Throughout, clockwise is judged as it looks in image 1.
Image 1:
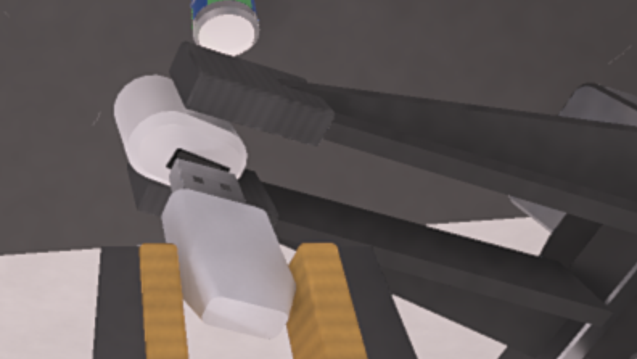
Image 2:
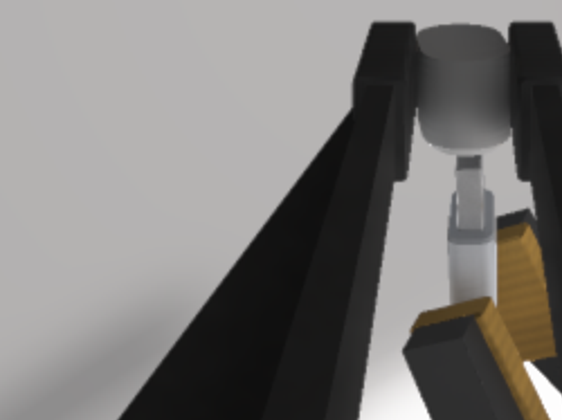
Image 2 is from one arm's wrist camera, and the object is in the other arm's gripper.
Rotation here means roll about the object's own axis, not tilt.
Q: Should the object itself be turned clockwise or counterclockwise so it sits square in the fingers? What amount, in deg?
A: 17° counterclockwise

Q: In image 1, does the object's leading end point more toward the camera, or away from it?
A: away

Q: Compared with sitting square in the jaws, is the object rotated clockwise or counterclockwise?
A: clockwise
